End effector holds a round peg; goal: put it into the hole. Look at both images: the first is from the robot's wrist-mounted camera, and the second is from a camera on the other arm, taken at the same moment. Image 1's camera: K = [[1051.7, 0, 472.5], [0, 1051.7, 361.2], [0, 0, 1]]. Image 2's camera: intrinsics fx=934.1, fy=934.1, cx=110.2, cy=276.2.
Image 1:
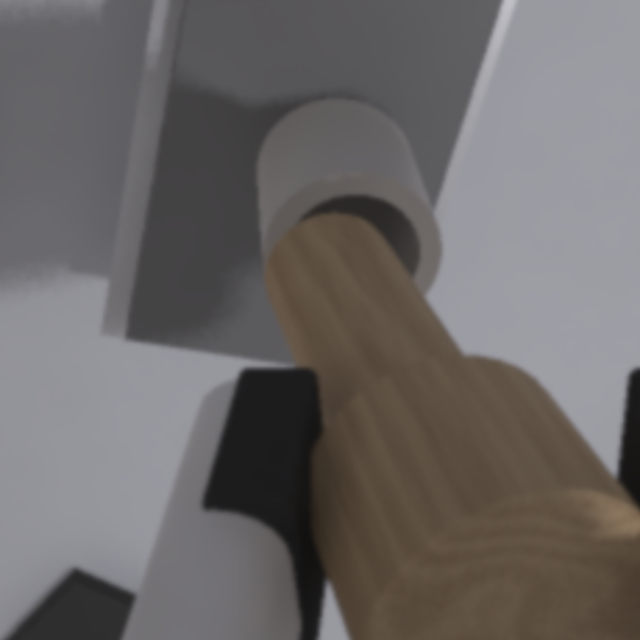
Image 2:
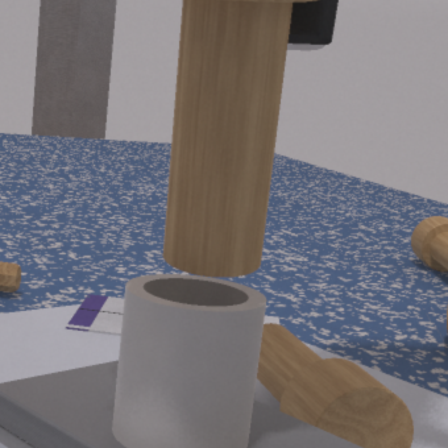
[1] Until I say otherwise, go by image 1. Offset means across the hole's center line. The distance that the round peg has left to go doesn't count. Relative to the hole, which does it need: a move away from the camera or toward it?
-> away
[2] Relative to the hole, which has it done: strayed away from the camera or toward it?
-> toward
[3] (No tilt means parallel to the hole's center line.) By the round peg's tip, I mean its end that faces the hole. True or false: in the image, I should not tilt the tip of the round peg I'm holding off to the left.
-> True
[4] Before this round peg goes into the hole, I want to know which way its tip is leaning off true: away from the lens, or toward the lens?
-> Away from the lens
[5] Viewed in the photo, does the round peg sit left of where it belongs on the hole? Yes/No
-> Yes
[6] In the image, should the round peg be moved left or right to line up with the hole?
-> Right
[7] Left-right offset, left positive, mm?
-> 3.9 mm
